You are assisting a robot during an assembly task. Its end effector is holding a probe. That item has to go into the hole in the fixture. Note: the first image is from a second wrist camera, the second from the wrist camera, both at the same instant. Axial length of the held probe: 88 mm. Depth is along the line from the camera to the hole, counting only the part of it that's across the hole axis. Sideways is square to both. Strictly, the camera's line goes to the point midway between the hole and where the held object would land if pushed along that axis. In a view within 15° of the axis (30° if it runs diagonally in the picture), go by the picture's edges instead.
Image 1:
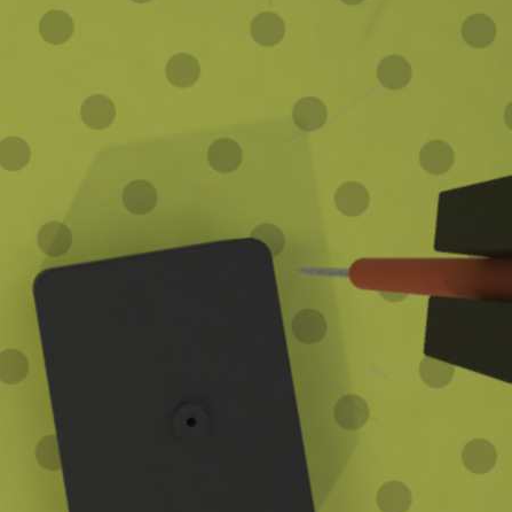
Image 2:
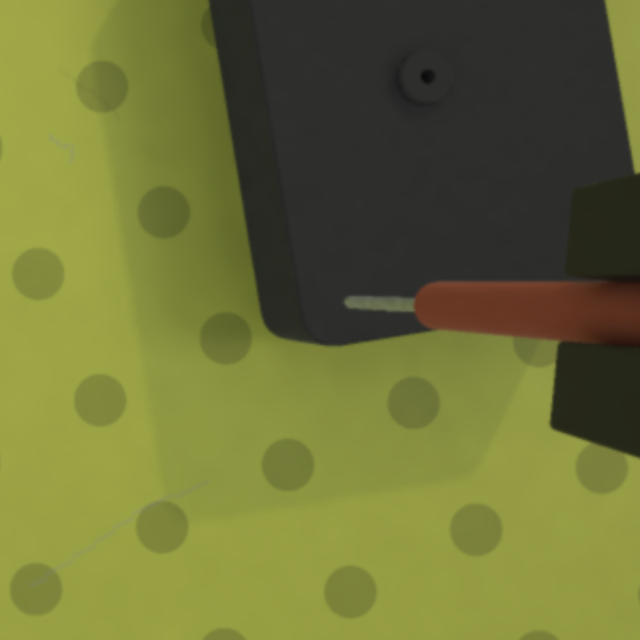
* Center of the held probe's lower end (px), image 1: (298, 270)
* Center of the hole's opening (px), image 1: (191, 422)
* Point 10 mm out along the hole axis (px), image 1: (201, 431)
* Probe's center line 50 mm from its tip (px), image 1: (413, 276)
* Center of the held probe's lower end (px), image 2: (344, 301)
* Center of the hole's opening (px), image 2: (427, 76)
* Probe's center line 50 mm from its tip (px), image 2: (506, 308)
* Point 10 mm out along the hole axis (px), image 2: (454, 64)
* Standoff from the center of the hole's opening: 17 mm
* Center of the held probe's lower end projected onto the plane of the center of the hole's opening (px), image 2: (308, 300)
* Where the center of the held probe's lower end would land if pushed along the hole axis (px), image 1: (272, 269)

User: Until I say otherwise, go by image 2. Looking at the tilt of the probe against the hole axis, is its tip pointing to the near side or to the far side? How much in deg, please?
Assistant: 0°

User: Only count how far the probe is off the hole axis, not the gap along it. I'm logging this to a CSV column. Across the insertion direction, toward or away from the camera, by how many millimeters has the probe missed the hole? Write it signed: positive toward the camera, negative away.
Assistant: 29

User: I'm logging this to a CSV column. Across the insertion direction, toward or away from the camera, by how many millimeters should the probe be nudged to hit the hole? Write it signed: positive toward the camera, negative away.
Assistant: -29
